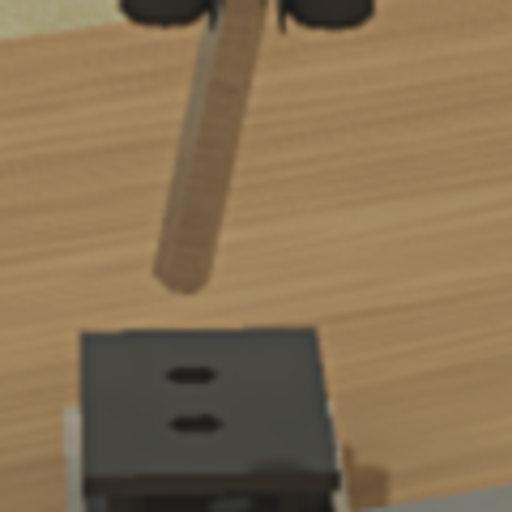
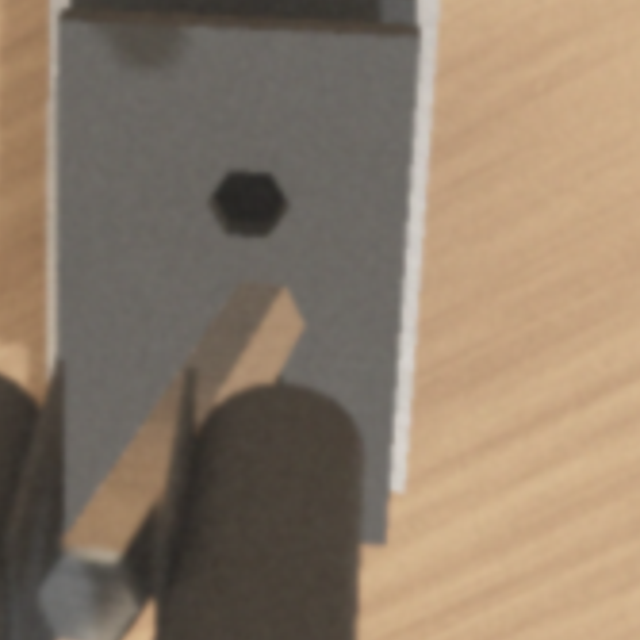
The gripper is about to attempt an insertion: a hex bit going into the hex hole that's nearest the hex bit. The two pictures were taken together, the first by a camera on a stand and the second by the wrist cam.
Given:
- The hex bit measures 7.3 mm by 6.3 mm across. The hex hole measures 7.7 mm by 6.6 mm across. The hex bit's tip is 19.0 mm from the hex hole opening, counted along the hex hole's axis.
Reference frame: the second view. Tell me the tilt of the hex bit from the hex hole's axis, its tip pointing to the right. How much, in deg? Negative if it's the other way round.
11
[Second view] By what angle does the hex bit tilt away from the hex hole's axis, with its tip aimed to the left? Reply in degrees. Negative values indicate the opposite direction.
-11
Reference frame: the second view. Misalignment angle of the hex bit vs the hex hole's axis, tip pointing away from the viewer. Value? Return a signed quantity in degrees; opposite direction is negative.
11
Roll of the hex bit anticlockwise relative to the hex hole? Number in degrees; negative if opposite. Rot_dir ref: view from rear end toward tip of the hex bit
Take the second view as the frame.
0
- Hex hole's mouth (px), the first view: (195, 424)
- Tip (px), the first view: (179, 281)
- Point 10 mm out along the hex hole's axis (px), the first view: (195, 349)
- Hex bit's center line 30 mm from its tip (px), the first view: (223, 71)
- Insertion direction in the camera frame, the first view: [0.01, 0.93, 0.37]
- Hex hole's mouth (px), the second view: (248, 204)
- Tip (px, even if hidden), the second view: (261, 318)
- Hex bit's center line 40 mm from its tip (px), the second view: (131, 530)
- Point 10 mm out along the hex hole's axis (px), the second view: (243, 261)
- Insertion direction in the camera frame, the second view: [-0.01, -0.34, 0.94]
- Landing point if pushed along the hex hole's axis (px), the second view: (269, 205)
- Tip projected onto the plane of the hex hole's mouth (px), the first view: (181, 424)
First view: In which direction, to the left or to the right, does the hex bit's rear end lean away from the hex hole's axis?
Right
